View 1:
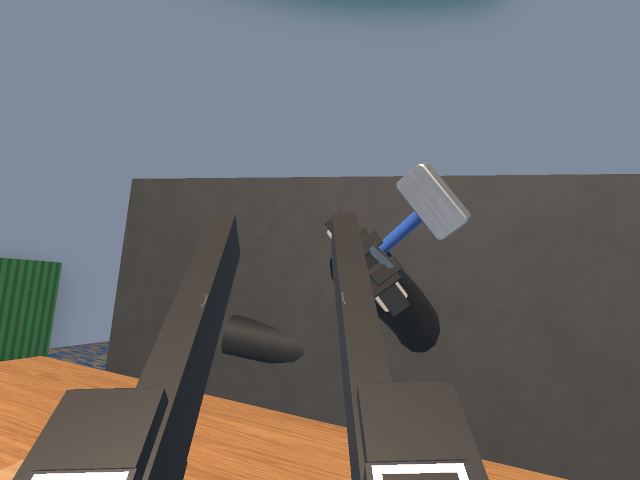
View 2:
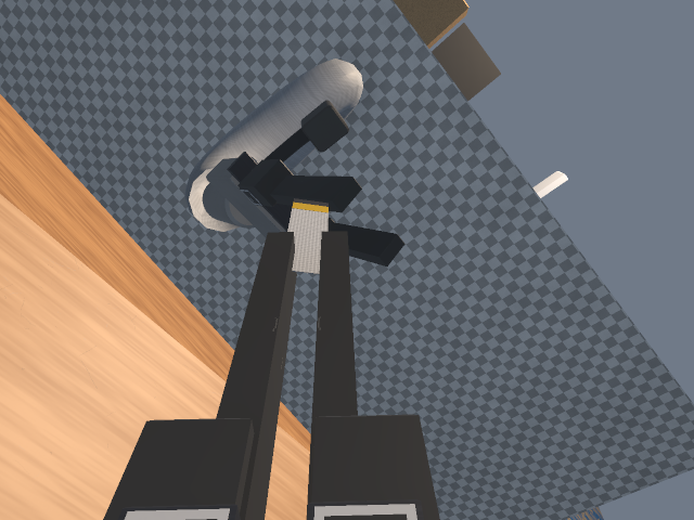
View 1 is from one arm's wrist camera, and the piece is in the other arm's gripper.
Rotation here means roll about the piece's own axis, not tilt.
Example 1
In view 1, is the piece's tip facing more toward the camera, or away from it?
Toward

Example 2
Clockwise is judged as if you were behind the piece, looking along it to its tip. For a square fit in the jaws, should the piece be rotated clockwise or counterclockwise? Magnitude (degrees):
9° counterclockwise

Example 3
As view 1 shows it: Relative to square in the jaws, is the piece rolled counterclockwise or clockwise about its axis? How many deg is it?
9° counterclockwise

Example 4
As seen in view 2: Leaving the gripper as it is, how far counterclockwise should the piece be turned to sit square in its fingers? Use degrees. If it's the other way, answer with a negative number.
9
